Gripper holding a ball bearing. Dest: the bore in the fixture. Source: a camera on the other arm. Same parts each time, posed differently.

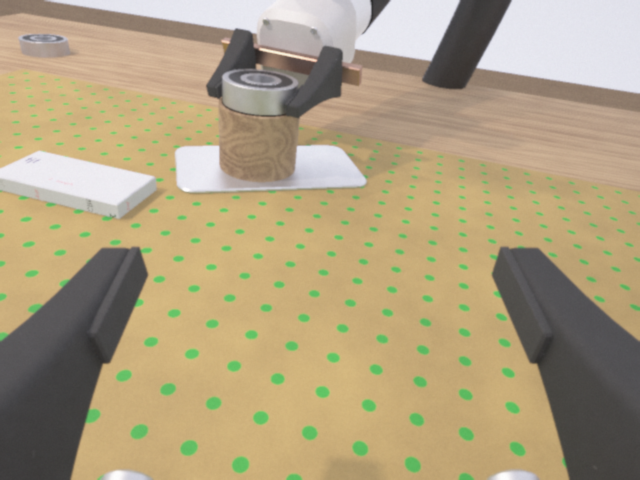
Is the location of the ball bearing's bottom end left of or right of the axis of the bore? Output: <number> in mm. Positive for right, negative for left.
0
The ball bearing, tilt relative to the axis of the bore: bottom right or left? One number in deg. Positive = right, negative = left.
0
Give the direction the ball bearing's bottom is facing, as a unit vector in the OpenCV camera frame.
[-0.11, 0.83, 0.55]
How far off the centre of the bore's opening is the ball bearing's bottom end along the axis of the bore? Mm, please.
1 mm

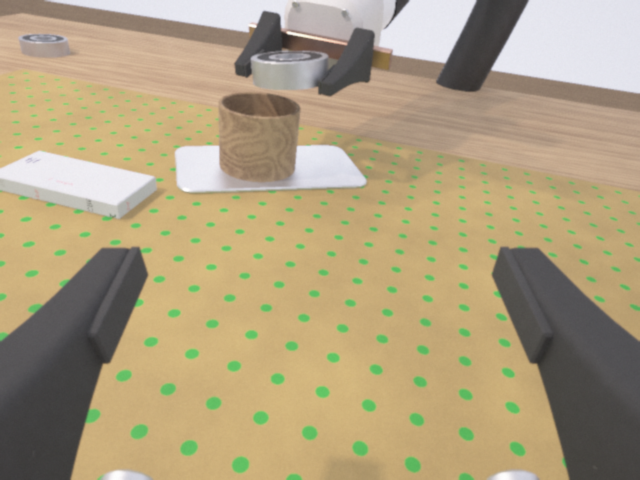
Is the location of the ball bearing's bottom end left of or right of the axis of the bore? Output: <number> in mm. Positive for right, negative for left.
+18
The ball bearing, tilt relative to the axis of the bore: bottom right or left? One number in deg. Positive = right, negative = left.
+7
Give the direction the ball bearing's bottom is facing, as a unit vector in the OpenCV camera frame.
[0.02, 0.86, 0.51]
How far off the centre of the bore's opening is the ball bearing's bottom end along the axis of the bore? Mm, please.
16 mm

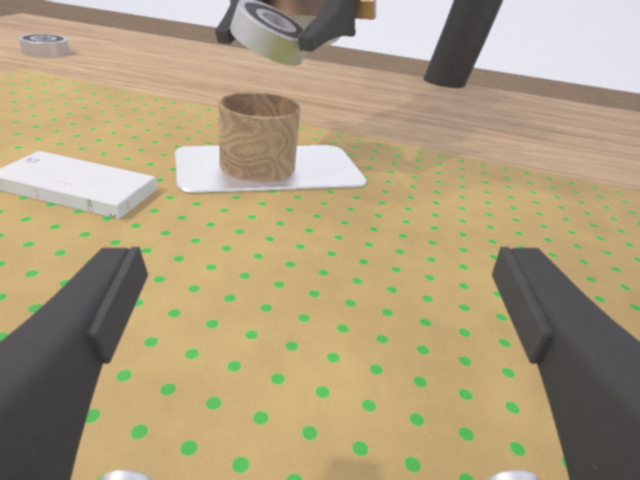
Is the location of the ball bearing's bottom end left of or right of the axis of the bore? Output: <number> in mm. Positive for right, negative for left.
+3
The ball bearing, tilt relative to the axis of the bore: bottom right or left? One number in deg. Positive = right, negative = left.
-19
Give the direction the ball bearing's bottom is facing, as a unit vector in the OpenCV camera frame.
[-0.44, 0.69, 0.58]
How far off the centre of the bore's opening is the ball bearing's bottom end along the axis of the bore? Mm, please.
34 mm

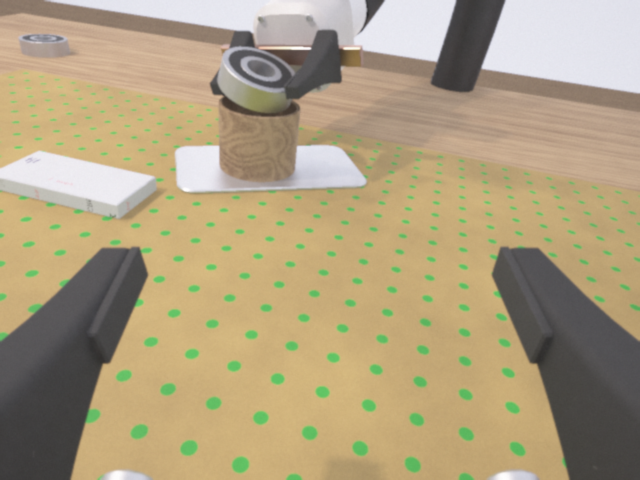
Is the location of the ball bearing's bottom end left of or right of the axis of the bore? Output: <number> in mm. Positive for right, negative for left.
-3
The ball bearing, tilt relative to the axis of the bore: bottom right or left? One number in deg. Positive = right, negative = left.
-13
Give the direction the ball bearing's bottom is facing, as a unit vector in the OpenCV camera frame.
[-0.36, 0.63, 0.69]
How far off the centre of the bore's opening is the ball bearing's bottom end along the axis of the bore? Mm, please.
9 mm

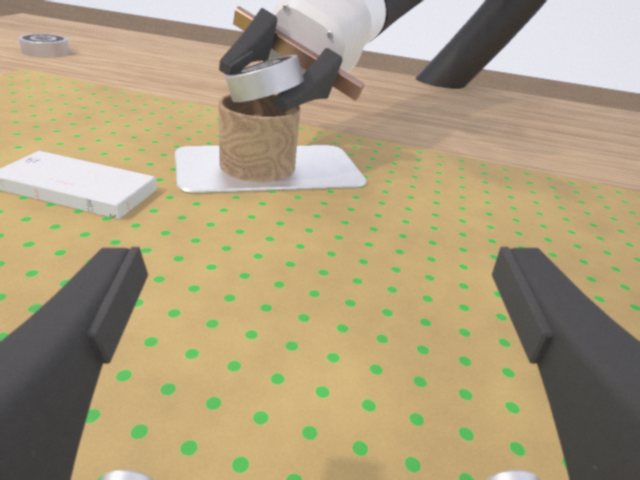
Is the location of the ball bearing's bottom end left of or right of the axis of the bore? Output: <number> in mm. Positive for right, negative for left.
+5
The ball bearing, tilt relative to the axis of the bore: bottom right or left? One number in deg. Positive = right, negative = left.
+21
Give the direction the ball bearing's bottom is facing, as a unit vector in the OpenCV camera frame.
[0.26, 0.85, 0.46]
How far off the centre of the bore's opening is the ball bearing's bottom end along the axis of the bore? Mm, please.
9 mm

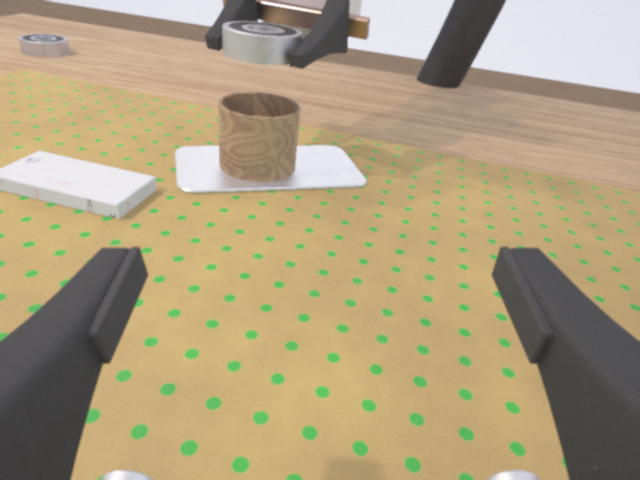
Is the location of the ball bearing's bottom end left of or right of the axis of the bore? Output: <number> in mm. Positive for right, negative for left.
0
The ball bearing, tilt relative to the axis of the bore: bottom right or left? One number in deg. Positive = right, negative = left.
0
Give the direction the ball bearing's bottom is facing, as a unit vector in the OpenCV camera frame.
[-0.11, 0.83, 0.55]
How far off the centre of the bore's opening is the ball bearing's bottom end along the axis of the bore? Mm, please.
29 mm

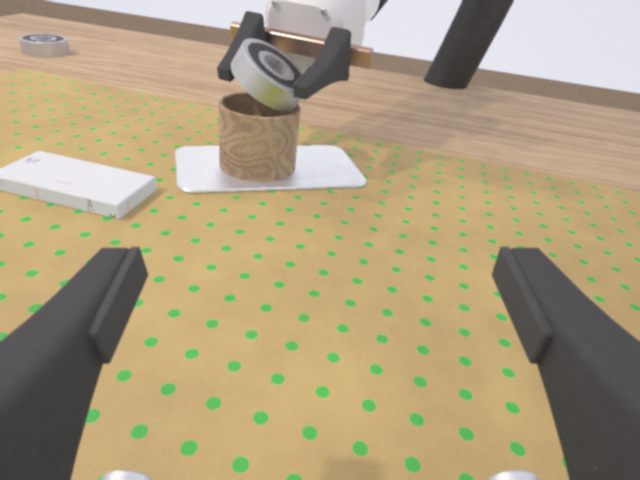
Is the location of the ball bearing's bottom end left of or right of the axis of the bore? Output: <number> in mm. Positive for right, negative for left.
+2
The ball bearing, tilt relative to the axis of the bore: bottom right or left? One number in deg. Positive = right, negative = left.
-28
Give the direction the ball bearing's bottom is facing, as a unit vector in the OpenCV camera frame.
[-0.58, 0.58, 0.57]
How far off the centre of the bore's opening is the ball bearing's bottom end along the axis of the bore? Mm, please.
12 mm

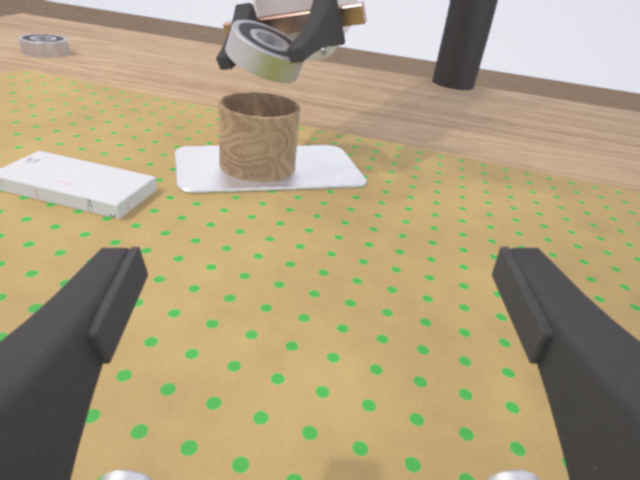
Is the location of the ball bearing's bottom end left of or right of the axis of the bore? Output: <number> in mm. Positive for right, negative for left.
0
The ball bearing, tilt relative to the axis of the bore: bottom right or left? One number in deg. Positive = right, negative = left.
-17
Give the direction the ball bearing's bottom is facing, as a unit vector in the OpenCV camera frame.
[-0.40, 0.69, 0.60]
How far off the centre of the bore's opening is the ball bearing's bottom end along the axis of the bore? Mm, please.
24 mm
